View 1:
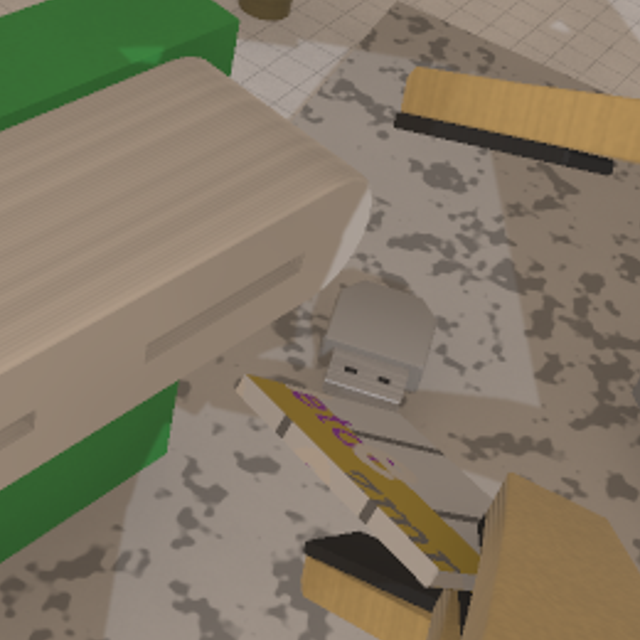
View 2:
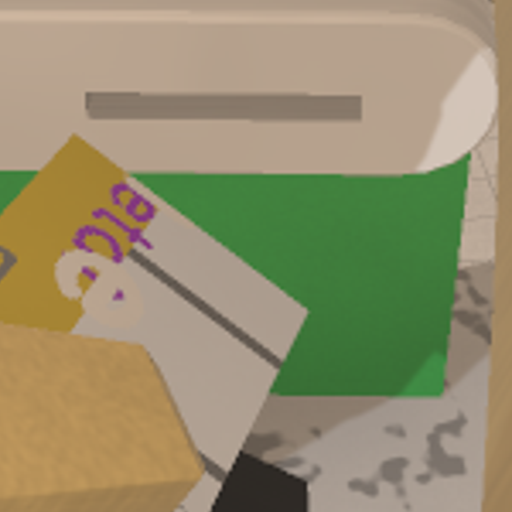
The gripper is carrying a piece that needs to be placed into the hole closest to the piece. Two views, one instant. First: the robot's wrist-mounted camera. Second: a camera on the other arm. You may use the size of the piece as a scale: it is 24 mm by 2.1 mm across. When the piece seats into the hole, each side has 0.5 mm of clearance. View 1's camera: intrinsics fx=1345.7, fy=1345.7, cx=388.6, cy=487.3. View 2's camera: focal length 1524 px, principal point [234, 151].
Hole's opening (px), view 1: [227, 305]
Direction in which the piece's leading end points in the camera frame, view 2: [0.30, -0.44, 0.84]
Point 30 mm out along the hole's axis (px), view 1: [433, 468]
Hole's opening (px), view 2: [223, 107]
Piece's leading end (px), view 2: [186, 229]
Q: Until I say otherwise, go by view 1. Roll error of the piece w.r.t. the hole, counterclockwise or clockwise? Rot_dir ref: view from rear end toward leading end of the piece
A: Clockwise
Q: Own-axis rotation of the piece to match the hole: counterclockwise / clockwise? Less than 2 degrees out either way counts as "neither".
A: Counterclockwise
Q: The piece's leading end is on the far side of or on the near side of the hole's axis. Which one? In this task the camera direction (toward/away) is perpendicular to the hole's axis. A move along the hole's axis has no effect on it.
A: Near side
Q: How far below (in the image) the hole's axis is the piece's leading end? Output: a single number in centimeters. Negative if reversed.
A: 0.19
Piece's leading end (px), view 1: [321, 401]
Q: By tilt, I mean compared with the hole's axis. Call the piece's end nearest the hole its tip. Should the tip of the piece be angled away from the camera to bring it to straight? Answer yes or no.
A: no
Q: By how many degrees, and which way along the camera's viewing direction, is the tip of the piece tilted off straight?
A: 19.7° away from the camera
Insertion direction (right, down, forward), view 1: [-0.75, -0.60, 0.28]
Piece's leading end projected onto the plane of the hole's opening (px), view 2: [195, 106]
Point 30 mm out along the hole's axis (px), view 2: [209, 355]
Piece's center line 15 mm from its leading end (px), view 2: [119, 327]
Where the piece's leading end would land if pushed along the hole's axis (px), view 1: [212, 314]
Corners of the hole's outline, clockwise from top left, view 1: [146, 344], [304, 251], [300, 271], [143, 364]
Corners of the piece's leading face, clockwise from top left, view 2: [75, 131], [309, 309], [295, 324], [63, 149]
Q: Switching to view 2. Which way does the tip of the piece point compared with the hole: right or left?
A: Right
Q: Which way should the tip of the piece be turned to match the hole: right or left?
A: Left
